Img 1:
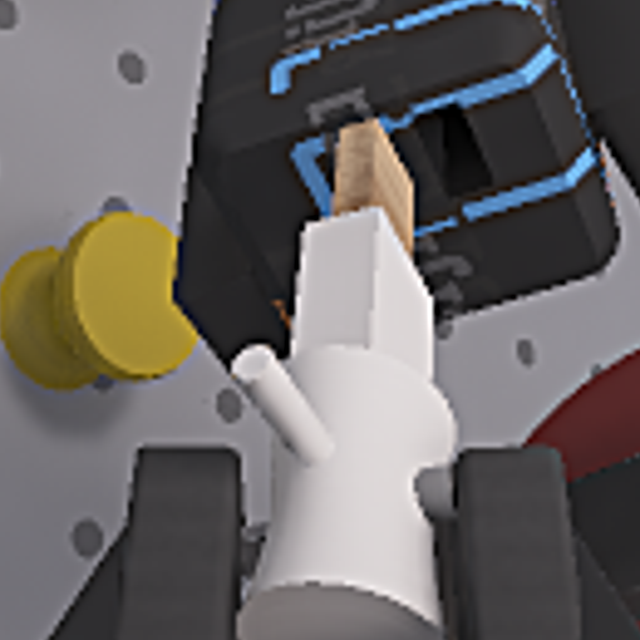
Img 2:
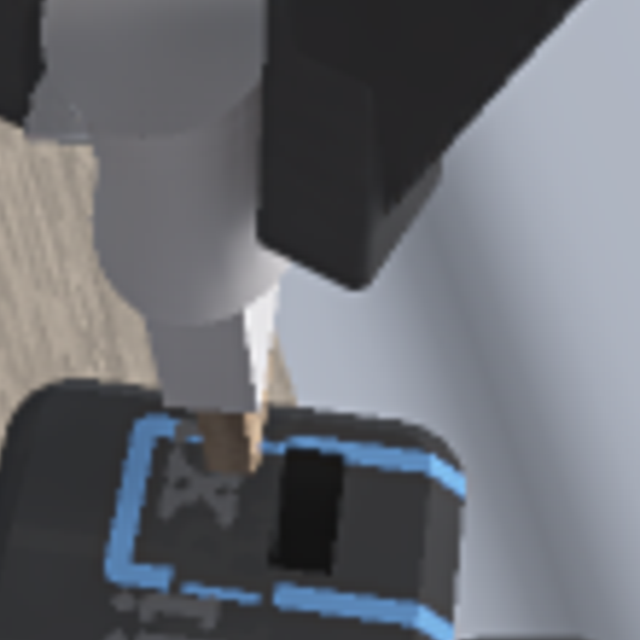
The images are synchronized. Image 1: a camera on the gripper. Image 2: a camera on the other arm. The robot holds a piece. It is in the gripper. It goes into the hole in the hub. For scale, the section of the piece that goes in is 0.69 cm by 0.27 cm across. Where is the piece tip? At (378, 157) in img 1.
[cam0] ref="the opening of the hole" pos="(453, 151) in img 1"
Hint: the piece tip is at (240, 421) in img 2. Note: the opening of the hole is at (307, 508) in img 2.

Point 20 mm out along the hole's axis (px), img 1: (470, 347)
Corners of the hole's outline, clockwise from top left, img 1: (409, 116), (459, 100), (496, 184), (448, 199)
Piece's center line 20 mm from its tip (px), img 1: (362, 386)
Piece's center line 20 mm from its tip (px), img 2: (206, 231)
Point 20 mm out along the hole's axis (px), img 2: (325, 308)
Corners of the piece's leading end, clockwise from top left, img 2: (225, 366), (271, 370), (255, 478), (208, 474)
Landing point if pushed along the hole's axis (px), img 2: (239, 446)
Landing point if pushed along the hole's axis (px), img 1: (377, 134)

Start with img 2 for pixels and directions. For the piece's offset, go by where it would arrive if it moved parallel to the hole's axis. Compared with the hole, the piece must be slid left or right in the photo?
Right

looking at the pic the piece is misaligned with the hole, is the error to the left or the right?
to the left

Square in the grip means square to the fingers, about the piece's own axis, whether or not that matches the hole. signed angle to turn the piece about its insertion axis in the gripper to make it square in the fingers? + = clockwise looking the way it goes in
+23°

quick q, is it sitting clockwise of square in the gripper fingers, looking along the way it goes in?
no

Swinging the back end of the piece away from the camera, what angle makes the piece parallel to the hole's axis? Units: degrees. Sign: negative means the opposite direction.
+4

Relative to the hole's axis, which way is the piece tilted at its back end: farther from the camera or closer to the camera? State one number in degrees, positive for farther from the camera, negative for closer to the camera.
-4

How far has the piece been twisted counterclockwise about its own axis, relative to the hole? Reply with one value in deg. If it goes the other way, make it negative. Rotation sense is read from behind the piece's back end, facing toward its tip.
+1

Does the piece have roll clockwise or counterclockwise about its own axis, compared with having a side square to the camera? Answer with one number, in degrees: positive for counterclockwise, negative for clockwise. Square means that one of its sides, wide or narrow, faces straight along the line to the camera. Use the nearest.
-17

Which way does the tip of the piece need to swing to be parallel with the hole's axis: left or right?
Left

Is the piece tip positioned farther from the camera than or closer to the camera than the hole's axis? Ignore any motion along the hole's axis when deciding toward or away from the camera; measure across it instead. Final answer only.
Farther
